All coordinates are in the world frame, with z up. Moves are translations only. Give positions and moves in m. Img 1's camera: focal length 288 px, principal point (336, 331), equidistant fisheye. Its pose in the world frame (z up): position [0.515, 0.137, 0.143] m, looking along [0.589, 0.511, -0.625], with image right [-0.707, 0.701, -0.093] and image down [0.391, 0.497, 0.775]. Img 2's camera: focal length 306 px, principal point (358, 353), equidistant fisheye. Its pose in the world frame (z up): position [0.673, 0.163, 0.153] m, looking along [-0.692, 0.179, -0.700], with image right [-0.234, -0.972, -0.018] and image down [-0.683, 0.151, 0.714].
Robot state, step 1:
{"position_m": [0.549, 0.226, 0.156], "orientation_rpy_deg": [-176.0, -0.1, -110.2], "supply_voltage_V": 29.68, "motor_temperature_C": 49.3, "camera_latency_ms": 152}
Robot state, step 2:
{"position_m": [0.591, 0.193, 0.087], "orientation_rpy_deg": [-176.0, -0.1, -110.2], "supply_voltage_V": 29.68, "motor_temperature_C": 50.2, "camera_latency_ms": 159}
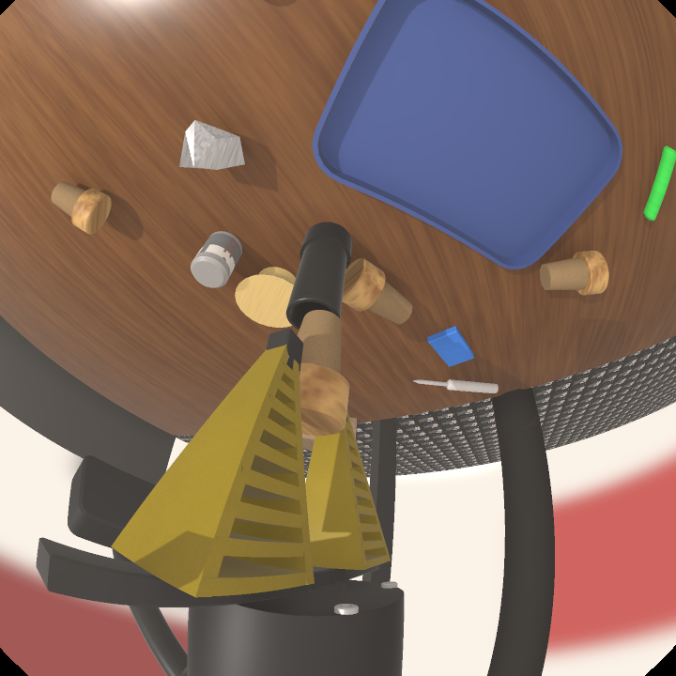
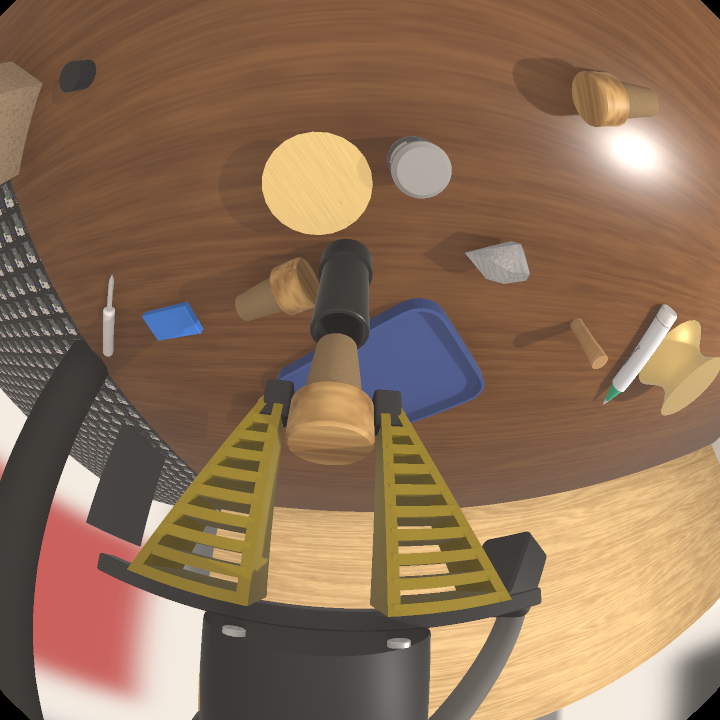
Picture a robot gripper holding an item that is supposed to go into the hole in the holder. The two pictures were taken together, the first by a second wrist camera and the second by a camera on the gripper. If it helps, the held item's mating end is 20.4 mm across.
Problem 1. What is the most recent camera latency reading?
159 ms

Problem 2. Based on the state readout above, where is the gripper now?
[0.591, 0.193, 0.087]

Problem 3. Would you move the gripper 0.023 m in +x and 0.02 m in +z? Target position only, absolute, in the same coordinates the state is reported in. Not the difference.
[0.614, 0.193, 0.107]

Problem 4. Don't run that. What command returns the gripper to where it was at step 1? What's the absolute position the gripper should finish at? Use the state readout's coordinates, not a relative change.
[0.549, 0.226, 0.156]

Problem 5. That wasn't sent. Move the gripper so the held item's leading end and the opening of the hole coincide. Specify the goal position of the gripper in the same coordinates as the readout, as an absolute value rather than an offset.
[0.596, 0.191, 0.083]
